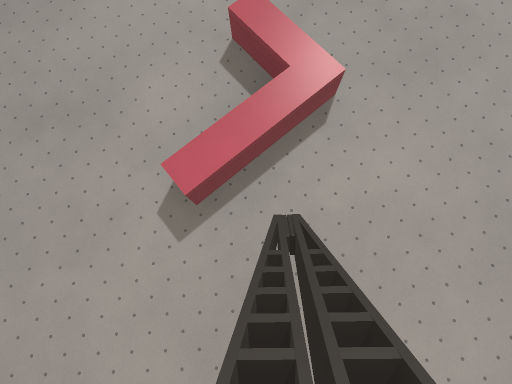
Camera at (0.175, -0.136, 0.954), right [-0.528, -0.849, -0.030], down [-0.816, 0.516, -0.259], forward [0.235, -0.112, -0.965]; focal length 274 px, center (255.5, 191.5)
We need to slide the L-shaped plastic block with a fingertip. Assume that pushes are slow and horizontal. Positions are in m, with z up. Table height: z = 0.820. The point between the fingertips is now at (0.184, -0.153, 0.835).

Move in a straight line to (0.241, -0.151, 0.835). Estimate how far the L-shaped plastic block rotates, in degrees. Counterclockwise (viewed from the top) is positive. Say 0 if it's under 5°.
-22
